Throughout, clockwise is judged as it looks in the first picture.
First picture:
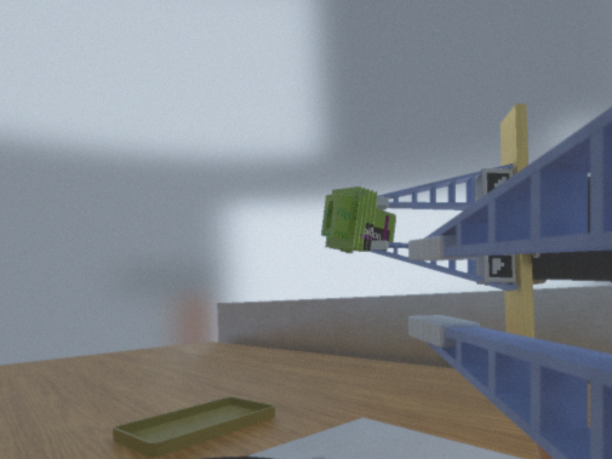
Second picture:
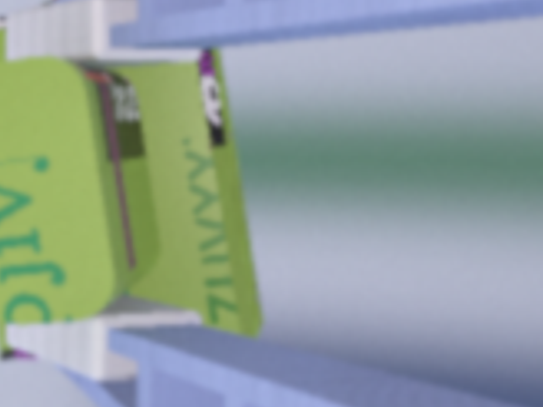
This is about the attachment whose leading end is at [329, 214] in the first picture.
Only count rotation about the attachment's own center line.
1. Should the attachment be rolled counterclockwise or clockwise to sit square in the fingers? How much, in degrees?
9 degrees counterclockwise
